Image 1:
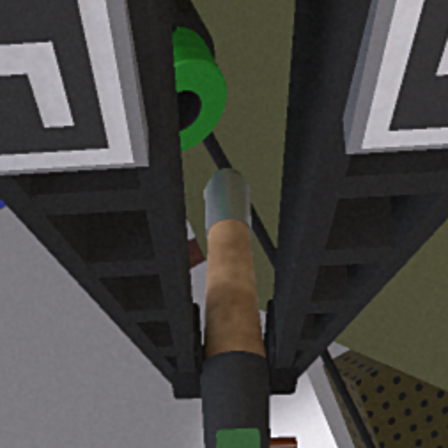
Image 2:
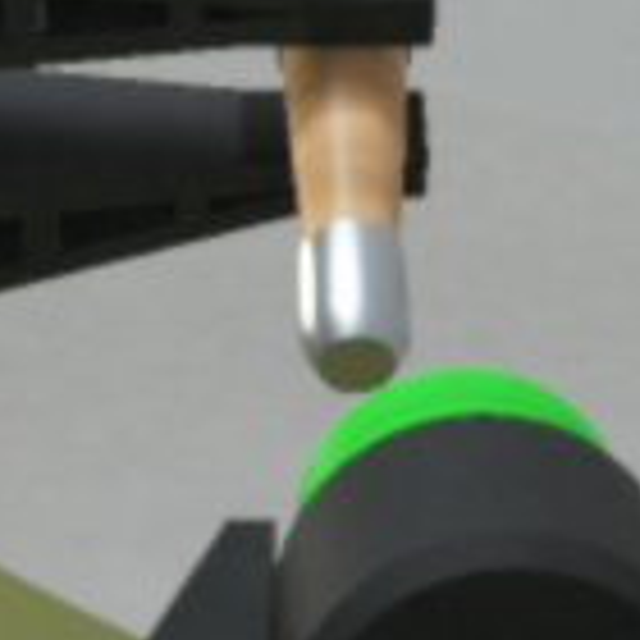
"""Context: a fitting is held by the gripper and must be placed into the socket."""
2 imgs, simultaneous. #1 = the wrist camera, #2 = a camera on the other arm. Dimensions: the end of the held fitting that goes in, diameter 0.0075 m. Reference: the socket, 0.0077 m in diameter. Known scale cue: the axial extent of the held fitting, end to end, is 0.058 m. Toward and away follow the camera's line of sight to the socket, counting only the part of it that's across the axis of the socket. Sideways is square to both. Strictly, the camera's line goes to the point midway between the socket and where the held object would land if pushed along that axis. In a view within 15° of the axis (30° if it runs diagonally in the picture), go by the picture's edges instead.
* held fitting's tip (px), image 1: (226, 180)
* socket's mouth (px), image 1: (180, 111)
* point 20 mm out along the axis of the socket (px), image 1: (224, 193)
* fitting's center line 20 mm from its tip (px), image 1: (230, 285)
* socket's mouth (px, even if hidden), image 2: (458, 517)
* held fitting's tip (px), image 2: (356, 365)
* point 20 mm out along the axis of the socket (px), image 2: (428, 375)
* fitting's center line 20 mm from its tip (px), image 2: (348, 170)
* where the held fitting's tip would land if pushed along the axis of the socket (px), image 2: (377, 516)
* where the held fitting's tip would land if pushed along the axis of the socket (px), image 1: (178, 89)
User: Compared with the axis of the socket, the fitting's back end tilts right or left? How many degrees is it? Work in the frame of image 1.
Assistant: 21° left
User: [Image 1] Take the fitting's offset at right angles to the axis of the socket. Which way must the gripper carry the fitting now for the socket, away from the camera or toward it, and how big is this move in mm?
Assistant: Away from the camera, 4.5 mm.
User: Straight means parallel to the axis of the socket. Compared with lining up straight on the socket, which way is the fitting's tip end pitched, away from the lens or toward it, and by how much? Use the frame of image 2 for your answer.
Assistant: Away from the lens, 21°
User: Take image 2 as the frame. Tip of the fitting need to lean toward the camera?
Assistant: Yes
